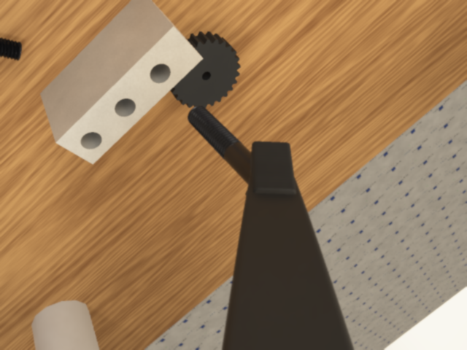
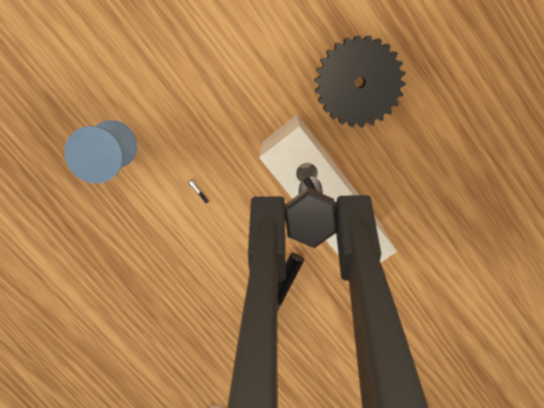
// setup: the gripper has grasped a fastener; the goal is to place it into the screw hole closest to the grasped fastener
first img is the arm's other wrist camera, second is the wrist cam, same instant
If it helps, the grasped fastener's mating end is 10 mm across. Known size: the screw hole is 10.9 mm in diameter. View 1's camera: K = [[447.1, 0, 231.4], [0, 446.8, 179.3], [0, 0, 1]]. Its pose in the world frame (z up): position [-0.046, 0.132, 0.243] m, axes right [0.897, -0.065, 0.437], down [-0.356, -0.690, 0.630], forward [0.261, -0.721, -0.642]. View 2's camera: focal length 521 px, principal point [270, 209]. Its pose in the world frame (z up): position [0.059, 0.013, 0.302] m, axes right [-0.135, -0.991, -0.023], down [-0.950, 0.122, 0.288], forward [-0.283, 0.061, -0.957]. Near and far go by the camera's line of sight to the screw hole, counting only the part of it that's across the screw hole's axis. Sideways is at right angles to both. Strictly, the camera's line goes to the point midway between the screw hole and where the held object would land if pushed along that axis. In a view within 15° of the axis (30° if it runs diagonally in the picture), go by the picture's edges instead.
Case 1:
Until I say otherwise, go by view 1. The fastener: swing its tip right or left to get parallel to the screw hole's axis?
right
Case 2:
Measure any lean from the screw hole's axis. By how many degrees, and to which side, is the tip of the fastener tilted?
6° to the left
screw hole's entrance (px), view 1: [160, 73]
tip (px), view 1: [196, 114]
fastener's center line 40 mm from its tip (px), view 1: [244, 163]
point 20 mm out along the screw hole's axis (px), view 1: [174, 93]
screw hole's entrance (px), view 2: [307, 173]
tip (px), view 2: [310, 188]
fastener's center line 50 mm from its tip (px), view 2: [310, 212]
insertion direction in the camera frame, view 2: [0.02, -0.29, 0.96]
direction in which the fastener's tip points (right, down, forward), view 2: [0.07, -0.20, 0.98]
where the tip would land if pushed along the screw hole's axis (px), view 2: [306, 167]
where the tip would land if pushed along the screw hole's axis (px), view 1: [165, 71]
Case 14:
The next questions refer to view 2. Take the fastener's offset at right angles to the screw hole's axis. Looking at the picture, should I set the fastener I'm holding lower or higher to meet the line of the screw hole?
lower
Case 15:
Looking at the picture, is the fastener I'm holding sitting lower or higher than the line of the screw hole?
higher
